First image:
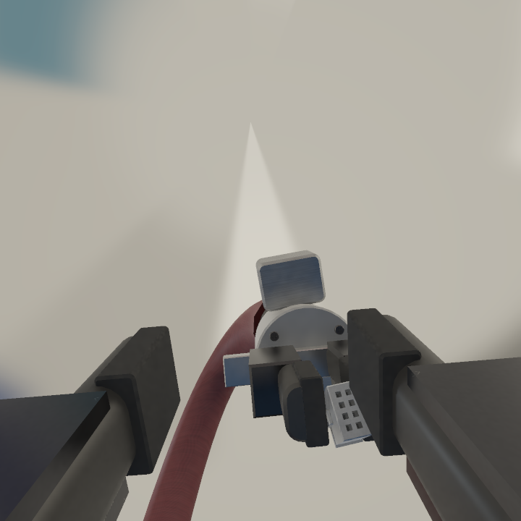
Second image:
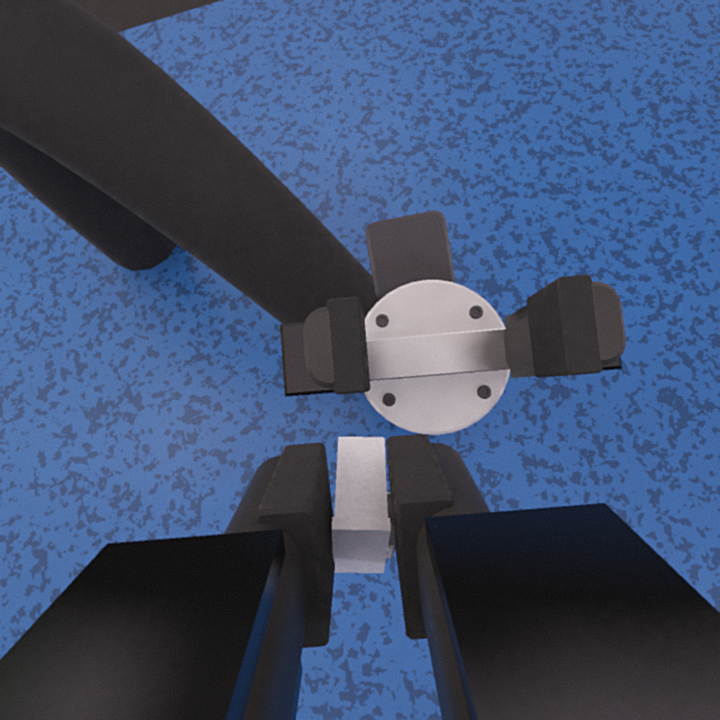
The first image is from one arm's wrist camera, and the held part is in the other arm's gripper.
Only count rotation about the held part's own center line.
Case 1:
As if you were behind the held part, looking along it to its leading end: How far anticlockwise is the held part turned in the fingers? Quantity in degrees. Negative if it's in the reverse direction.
-6
